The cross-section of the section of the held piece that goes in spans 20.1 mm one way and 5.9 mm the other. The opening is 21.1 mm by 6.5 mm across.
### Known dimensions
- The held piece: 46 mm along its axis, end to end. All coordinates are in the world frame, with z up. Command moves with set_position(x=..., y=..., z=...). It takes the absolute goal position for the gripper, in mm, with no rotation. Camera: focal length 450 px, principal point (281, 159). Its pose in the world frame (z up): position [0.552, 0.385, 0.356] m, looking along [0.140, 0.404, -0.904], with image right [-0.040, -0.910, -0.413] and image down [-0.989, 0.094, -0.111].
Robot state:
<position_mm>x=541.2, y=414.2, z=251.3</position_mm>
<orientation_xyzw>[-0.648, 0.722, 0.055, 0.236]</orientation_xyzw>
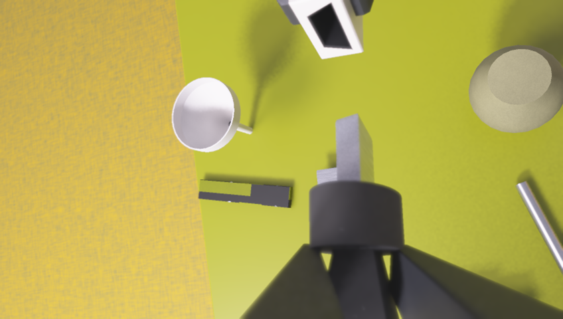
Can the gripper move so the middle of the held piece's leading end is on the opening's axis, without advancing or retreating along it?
set_position(x=541.8, y=419.6, z=254.6)
